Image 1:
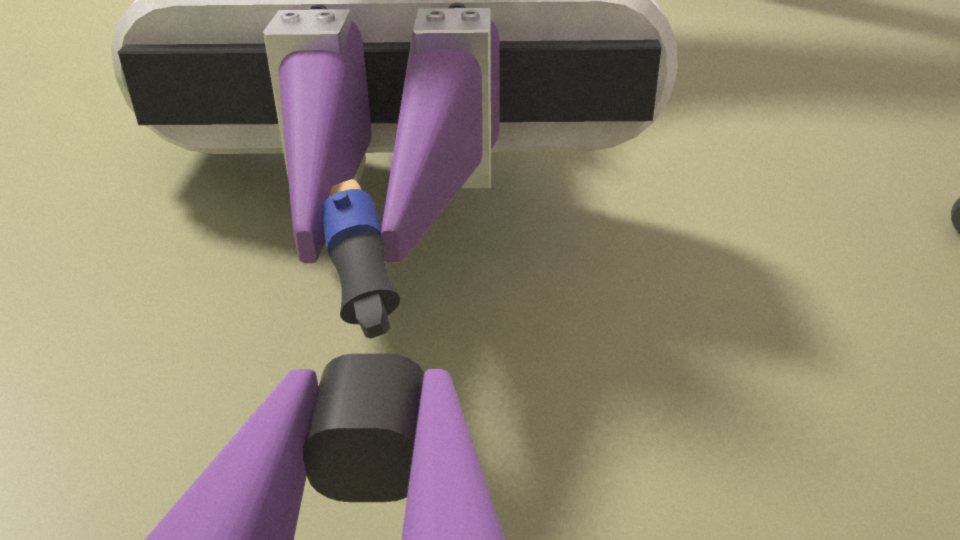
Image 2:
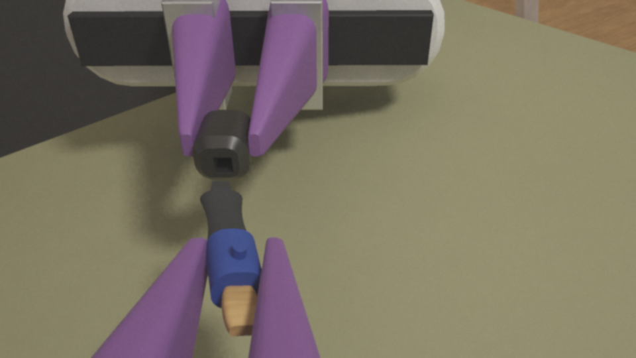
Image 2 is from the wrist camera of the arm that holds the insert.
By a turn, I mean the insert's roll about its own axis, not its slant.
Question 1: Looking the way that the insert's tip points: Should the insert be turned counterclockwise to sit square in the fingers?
Yes
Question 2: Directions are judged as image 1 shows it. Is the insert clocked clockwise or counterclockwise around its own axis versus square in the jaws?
Counterclockwise
